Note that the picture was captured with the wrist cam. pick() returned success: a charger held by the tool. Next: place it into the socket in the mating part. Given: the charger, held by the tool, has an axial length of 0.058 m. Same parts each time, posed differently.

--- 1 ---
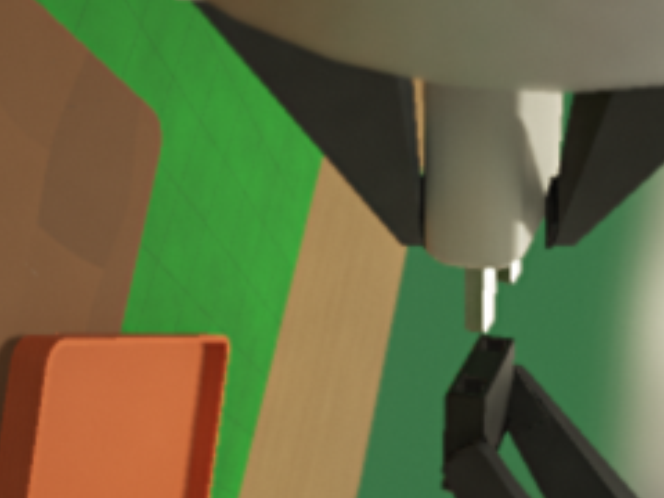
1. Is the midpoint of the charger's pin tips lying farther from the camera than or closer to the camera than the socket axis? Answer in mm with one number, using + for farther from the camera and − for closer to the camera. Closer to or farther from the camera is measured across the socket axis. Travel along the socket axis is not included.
2.7
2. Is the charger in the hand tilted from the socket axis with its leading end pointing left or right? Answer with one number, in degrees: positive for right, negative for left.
2
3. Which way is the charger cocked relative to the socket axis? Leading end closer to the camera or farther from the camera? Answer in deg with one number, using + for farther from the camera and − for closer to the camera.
9
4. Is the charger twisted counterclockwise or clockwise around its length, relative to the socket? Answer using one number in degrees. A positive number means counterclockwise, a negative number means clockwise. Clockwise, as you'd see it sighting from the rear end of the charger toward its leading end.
-4
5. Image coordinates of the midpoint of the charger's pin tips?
(493, 300)
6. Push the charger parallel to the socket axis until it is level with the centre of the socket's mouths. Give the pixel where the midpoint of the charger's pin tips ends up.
(490, 358)
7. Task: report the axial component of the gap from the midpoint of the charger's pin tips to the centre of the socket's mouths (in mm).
13.6

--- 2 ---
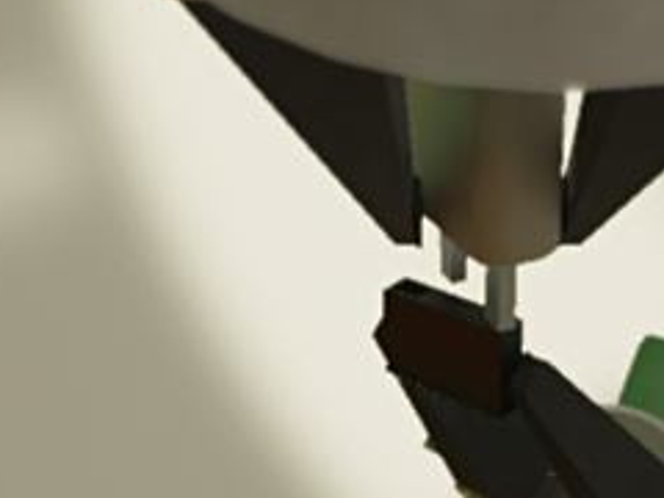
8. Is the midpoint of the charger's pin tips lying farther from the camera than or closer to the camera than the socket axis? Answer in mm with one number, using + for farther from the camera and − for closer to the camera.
-2.2
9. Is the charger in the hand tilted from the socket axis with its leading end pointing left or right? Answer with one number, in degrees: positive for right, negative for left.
0
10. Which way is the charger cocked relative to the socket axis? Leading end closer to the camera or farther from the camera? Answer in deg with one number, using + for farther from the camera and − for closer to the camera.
0
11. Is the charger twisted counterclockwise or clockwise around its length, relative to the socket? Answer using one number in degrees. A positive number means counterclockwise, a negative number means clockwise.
-27
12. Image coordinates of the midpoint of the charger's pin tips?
(475, 300)
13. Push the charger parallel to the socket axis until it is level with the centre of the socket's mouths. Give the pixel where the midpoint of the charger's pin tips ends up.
(475, 307)
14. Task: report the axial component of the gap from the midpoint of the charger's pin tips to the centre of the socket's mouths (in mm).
1.8

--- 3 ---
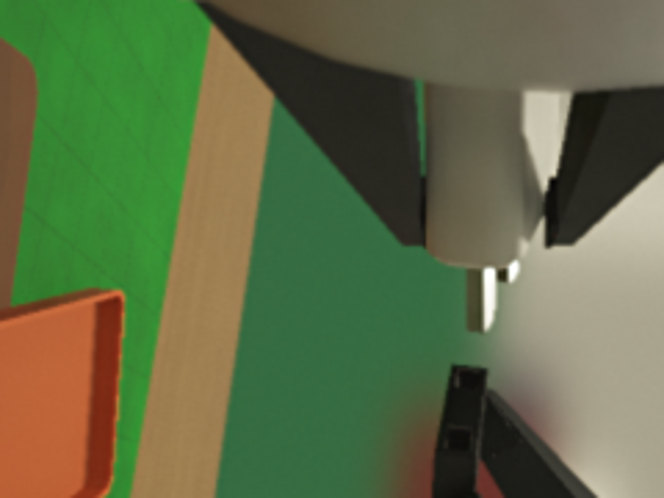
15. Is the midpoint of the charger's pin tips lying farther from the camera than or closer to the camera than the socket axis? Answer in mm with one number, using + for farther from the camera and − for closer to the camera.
16.4
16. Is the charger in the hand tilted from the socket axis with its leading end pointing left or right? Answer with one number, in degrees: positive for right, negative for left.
4
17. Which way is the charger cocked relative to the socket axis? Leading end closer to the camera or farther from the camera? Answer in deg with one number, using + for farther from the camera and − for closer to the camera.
2
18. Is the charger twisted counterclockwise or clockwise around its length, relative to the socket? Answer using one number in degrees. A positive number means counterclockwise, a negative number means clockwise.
-11
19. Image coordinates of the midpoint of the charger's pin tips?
(492, 300)
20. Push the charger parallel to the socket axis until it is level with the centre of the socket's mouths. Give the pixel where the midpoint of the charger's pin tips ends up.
(486, 366)
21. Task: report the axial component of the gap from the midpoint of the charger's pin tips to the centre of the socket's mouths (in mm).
16.6

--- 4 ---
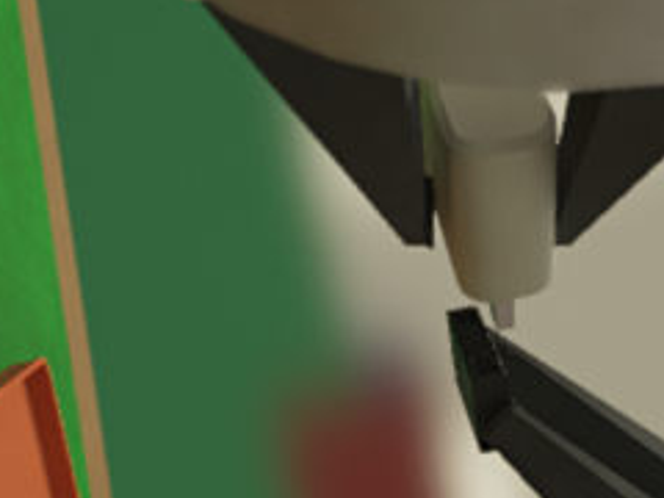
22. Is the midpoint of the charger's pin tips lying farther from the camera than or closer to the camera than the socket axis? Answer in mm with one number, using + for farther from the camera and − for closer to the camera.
-15.7
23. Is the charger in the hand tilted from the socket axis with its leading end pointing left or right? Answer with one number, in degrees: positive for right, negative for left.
-2
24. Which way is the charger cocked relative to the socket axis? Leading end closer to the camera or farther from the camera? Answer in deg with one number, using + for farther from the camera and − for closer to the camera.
21
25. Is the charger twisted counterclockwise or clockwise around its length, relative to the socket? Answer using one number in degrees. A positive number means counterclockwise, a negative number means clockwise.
1
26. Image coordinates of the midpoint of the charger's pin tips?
(489, 281)
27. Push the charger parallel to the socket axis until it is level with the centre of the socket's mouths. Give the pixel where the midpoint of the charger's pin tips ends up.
(499, 372)
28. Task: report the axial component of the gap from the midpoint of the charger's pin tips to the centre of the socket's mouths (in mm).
24.4

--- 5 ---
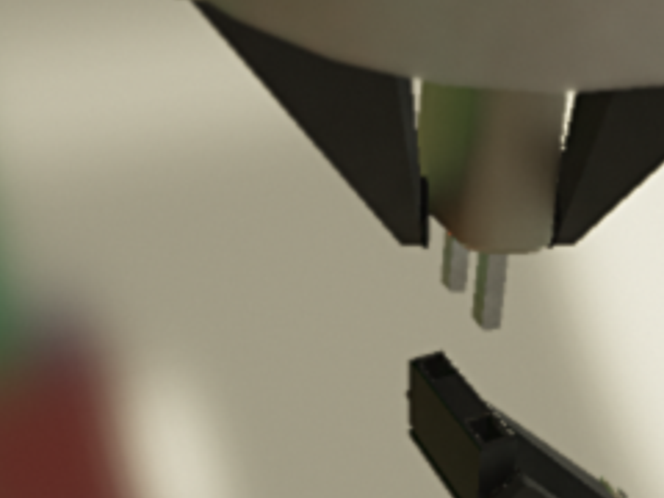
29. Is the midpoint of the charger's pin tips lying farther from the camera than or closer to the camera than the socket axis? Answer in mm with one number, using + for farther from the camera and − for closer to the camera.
12.0
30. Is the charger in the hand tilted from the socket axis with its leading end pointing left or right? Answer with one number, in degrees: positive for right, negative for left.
-2
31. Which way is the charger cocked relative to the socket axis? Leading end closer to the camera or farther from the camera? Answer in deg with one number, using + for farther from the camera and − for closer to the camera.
-14
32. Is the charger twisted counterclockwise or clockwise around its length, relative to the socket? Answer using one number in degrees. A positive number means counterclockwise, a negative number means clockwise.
-11
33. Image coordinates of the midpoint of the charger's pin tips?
(468, 305)
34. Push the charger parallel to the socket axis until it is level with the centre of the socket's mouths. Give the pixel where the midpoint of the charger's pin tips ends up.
(465, 361)
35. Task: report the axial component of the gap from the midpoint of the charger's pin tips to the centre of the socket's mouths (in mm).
14.7

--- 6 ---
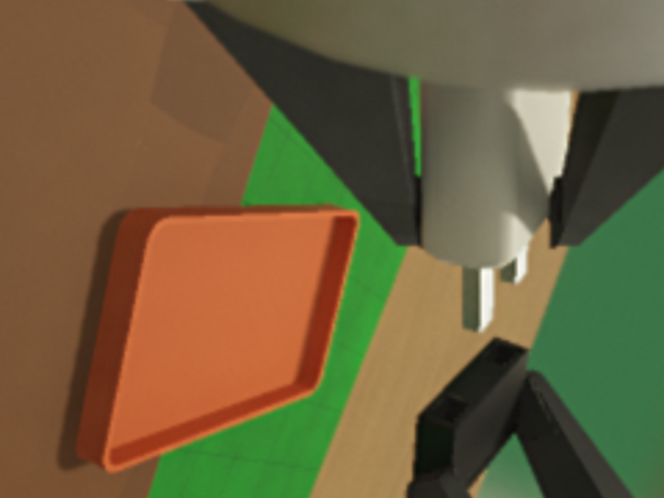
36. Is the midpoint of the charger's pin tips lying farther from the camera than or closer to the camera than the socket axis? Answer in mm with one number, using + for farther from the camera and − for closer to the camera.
19.8
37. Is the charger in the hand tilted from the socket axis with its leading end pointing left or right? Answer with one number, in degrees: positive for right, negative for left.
5
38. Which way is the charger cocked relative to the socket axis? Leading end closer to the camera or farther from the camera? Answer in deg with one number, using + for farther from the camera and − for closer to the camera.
-2
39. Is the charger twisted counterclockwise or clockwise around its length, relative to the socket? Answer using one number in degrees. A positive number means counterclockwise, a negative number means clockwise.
6
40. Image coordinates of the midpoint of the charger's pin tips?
(495, 300)
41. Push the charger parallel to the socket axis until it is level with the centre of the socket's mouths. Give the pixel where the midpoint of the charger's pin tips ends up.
(492, 326)
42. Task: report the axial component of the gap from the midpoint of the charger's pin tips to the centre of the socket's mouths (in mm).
6.7

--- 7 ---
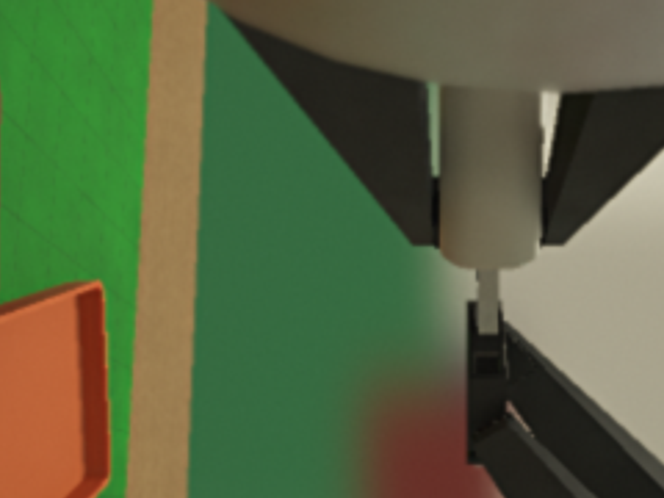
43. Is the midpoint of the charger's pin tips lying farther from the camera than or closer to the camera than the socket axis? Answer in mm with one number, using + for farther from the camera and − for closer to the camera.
0.0
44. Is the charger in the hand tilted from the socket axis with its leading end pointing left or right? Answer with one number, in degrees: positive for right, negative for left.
0
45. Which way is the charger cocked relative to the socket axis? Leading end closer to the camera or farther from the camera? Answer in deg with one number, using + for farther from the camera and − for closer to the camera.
0
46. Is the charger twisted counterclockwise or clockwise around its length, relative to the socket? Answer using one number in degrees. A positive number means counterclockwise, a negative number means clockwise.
0
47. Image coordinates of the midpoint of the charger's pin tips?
(486, 300)
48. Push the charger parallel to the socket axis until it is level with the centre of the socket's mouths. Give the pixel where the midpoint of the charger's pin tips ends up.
(485, 335)
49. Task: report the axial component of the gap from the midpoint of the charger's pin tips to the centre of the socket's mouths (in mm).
8.8

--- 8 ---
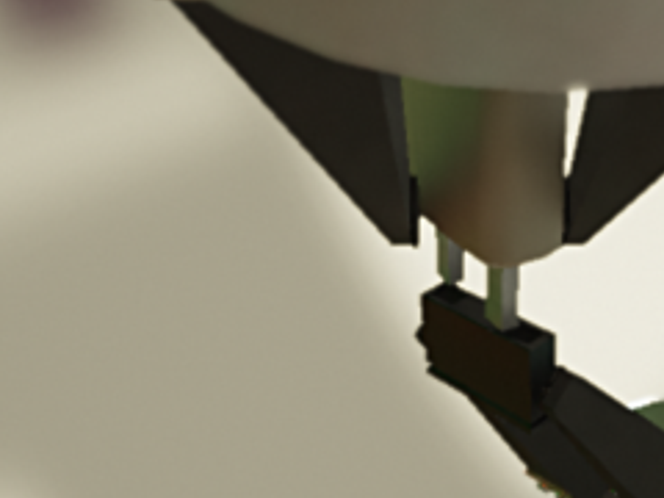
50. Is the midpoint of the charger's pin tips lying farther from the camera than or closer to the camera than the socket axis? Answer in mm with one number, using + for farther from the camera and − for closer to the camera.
3.4
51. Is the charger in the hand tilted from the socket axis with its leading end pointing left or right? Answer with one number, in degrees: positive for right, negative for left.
-4
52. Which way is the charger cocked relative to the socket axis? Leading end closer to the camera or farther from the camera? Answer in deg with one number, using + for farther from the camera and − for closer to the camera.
-4
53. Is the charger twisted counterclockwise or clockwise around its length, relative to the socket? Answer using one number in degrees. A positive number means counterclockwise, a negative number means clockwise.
-15
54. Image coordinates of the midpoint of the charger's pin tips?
(474, 300)
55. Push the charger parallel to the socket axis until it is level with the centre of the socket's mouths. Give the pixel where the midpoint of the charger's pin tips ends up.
(475, 303)
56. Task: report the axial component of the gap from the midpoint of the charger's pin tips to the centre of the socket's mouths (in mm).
0.8
